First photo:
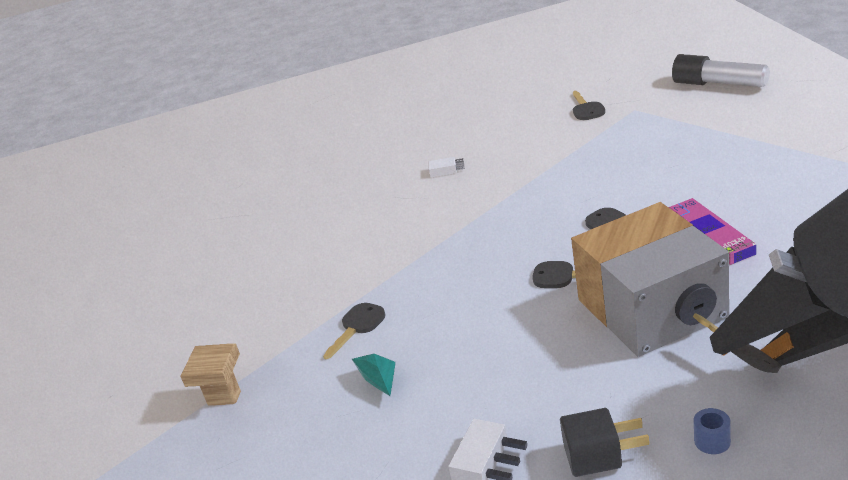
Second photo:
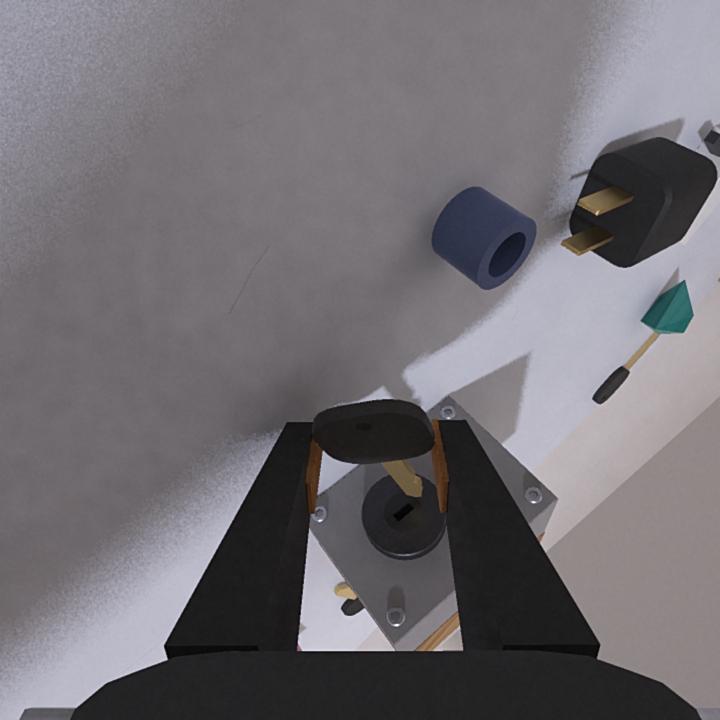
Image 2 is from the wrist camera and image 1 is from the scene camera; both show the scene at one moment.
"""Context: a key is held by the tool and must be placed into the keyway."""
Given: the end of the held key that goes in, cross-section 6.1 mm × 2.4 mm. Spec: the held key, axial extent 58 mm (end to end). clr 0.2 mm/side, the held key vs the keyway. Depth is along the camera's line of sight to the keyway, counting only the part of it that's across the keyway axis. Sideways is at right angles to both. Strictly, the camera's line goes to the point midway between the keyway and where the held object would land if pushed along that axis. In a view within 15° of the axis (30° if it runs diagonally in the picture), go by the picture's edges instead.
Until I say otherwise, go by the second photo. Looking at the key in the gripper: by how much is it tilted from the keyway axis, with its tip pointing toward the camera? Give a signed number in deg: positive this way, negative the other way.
0
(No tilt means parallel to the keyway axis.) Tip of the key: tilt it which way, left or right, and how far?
11° to the left
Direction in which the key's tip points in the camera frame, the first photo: [-0.53, -0.46, 0.71]
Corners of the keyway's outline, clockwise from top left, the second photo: (392,515), (408,502), (414,508), (398,522)
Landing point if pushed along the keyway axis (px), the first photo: (689,310)
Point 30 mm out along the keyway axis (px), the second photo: (394,475)
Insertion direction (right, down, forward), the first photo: [-0.38, -0.45, 0.81]
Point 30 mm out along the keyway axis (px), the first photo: (730,333)
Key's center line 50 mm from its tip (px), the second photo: (367,425)
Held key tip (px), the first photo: (694,315)
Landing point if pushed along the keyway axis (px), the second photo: (419,498)
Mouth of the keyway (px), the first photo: (698,306)
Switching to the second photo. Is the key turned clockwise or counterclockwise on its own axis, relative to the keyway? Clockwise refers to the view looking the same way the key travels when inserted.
Clockwise
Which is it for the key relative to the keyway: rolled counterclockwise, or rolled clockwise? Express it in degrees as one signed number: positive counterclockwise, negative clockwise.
-37
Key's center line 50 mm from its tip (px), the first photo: (761,361)
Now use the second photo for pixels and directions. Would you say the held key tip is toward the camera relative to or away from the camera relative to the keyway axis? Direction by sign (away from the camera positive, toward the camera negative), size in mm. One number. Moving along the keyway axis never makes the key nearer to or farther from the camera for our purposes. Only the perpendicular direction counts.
3
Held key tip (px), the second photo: (418,492)
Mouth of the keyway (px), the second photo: (403,511)
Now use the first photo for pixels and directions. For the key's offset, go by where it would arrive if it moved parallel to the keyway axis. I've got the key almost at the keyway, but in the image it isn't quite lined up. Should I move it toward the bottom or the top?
top
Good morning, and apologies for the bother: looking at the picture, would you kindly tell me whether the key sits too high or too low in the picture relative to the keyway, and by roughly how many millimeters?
Too low, by 5 mm
